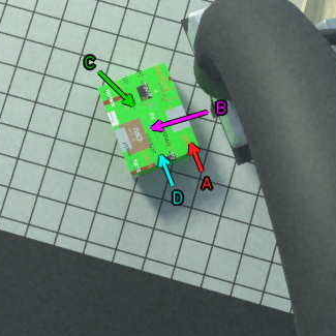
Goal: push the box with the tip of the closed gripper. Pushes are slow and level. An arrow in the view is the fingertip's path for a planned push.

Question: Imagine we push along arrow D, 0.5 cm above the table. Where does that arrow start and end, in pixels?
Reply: From (172, 185) to (161, 156)

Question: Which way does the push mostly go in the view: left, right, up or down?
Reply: up

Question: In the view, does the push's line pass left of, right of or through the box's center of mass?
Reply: Through it

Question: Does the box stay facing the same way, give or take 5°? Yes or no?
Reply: Yes
